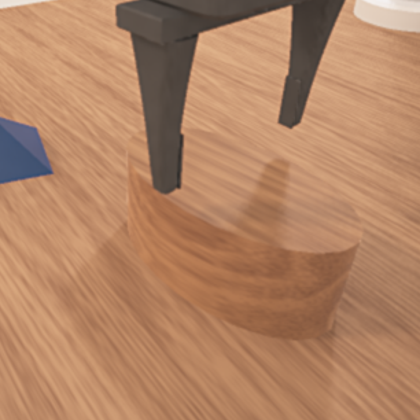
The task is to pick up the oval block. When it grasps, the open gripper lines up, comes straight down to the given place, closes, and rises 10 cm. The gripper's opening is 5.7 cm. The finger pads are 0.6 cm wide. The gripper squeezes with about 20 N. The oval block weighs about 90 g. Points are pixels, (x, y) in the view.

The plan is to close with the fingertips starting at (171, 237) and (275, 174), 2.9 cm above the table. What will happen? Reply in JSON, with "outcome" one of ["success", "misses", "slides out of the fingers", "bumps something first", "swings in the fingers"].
{"outcome": "success"}
